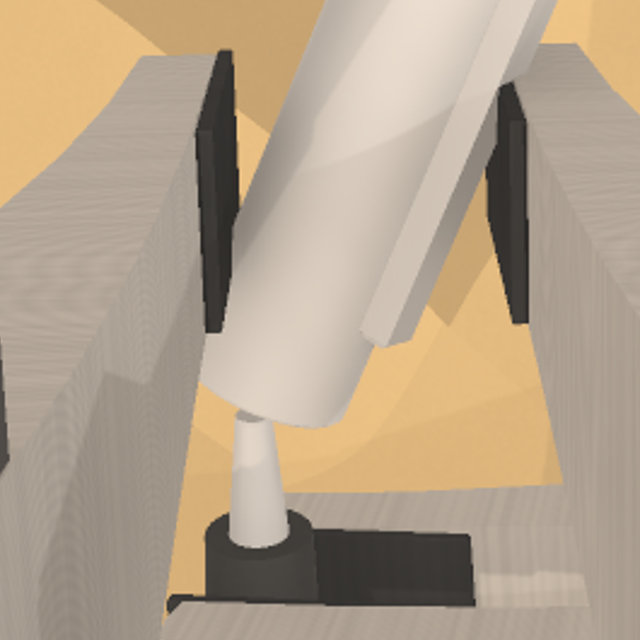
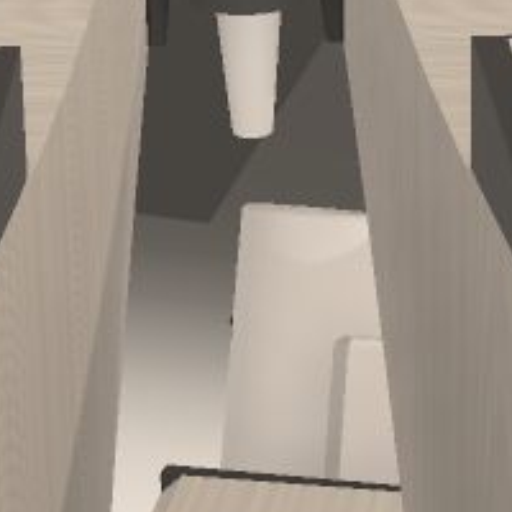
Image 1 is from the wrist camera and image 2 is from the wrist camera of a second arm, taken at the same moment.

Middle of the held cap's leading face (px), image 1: (263, 383)
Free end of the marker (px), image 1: (253, 414)
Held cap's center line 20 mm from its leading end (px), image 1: (360, 150)
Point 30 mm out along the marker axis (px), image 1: (237, 55)
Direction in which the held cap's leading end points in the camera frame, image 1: [-0.38, 0.91, 0.16]
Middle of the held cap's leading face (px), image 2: (333, 211)
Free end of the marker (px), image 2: (252, 130)
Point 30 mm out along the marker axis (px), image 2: (265, 498)
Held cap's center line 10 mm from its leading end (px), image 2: (323, 353)
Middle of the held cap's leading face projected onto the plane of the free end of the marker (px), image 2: (331, 141)
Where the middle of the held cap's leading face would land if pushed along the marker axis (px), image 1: (265, 448)
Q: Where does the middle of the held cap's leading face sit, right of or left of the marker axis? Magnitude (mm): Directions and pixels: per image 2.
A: 6 mm right
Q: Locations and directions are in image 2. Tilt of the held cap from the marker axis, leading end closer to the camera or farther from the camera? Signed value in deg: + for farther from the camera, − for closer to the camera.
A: 23
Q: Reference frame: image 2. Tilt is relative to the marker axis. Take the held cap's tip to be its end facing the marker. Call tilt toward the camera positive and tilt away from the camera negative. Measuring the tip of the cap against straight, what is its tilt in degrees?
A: -23°
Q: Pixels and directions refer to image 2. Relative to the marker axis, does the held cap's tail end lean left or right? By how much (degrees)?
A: 7° left
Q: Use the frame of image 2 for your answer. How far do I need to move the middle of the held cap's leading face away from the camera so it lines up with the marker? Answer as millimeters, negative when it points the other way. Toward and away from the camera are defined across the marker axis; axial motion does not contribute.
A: 2
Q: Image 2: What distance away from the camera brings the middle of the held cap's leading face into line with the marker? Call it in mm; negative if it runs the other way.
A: 2
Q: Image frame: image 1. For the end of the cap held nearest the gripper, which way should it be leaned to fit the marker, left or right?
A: left
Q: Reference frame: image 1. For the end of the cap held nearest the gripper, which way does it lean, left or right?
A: right
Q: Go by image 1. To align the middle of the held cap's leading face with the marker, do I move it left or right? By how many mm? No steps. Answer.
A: 1 mm left
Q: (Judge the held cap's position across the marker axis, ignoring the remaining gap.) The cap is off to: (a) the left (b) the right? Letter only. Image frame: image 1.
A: b
